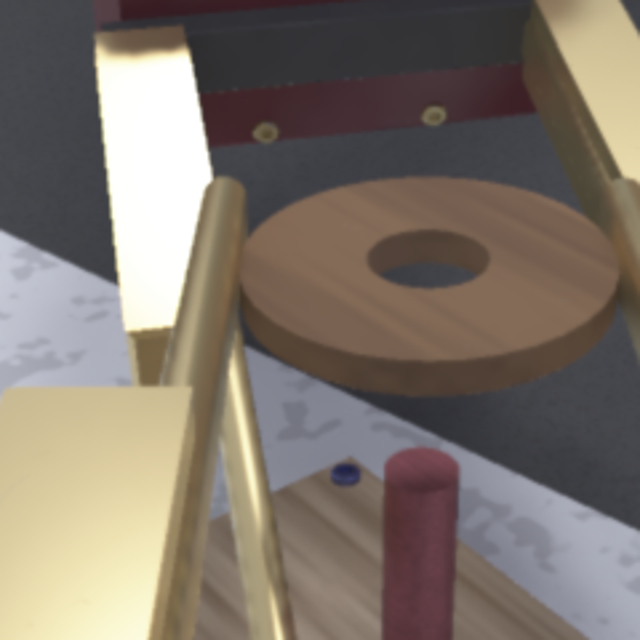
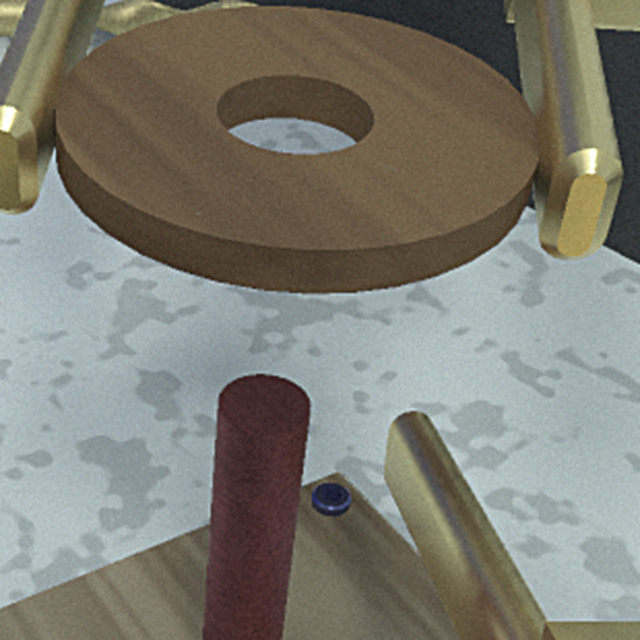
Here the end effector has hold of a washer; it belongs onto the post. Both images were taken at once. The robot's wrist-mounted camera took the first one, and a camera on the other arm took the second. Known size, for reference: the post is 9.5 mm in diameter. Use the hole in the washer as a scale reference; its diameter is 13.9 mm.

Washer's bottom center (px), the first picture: (428, 292)
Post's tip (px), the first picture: (421, 469)
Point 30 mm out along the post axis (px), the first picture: (428, 254)
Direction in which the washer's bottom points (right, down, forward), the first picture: [0.01, 0.89, 0.46]
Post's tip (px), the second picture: (264, 403)
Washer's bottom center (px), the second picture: (289, 156)
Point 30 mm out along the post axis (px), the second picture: (289, 145)
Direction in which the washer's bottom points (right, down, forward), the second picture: [-0.01, 0.73, 0.68]
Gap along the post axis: 27 mm
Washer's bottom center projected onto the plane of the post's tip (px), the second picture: (267, 383)
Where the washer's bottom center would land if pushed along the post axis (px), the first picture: (422, 485)
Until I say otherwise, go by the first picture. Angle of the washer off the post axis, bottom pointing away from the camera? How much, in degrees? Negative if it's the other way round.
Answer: +1
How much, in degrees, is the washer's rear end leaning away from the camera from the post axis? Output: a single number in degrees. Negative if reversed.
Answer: -1
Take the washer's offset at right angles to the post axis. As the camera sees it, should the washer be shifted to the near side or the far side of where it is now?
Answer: the far side
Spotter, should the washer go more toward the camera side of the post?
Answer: No
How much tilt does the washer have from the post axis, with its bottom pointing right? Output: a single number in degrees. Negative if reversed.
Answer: +1
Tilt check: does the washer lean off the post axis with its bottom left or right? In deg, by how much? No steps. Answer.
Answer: Right, 1 deg
